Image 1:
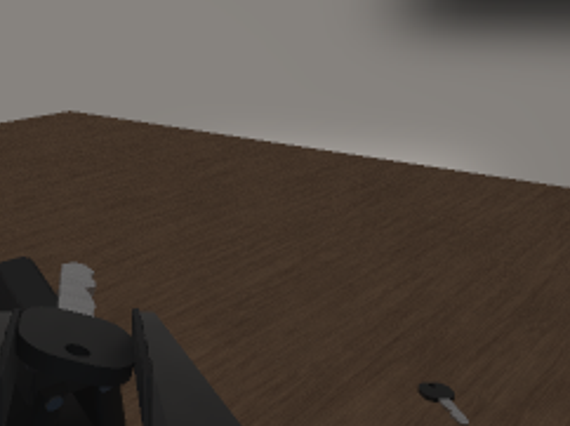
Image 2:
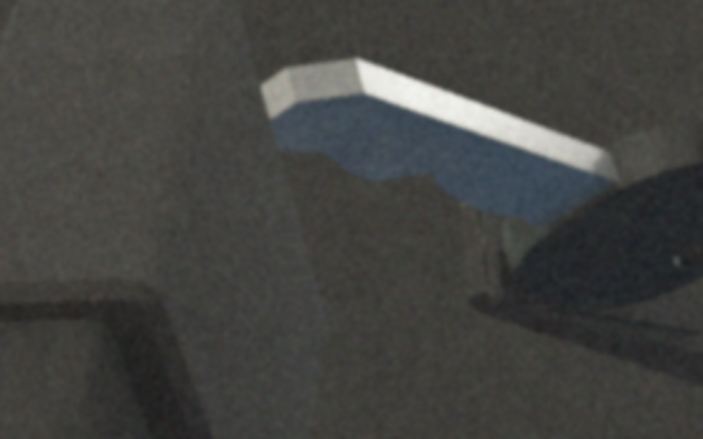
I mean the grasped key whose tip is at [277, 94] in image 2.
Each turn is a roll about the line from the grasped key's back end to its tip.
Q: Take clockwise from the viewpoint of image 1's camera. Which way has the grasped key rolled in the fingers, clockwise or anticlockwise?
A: clockwise

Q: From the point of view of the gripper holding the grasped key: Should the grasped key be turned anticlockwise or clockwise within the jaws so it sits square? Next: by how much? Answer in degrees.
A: anticlockwise, 15°

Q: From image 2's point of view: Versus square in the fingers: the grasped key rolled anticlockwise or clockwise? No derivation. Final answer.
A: anticlockwise

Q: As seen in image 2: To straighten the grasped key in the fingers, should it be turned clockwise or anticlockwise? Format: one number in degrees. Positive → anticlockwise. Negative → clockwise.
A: -15
